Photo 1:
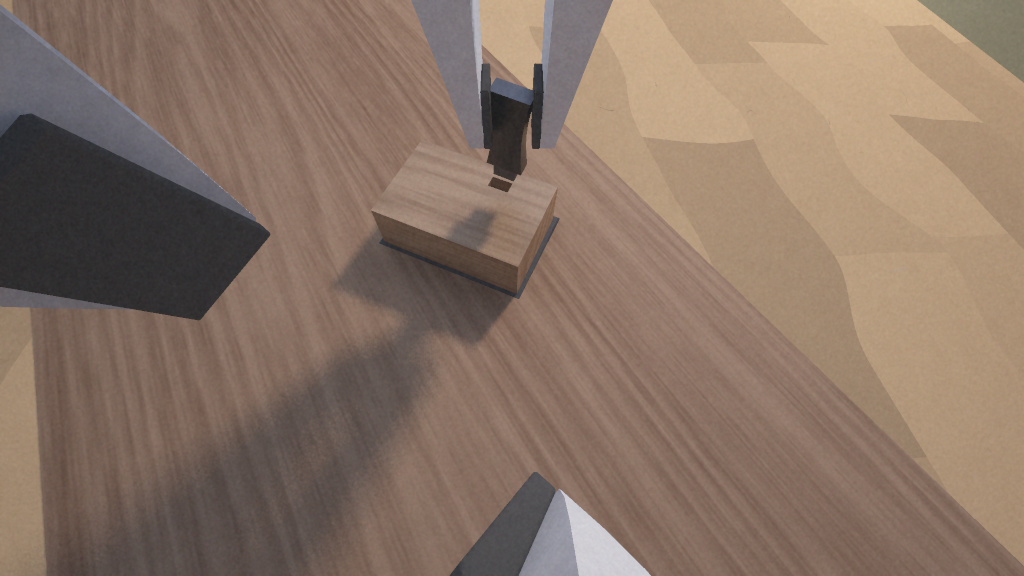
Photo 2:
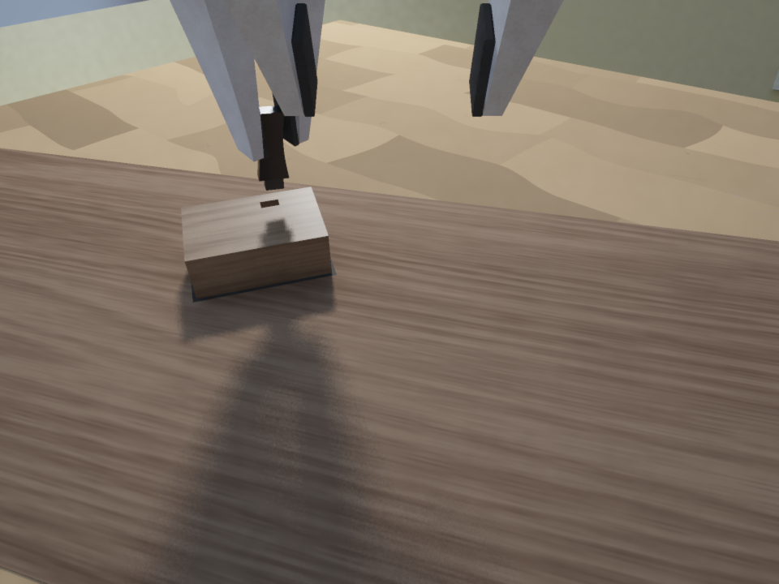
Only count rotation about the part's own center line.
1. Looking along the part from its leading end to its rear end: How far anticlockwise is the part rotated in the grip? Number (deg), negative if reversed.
23
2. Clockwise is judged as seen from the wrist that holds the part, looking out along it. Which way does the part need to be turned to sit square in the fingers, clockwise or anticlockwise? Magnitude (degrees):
Anticlockwise, 23°
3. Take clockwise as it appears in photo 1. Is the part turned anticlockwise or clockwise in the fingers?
Clockwise
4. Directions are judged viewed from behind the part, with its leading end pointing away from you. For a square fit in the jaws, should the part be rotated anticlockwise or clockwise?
Anticlockwise
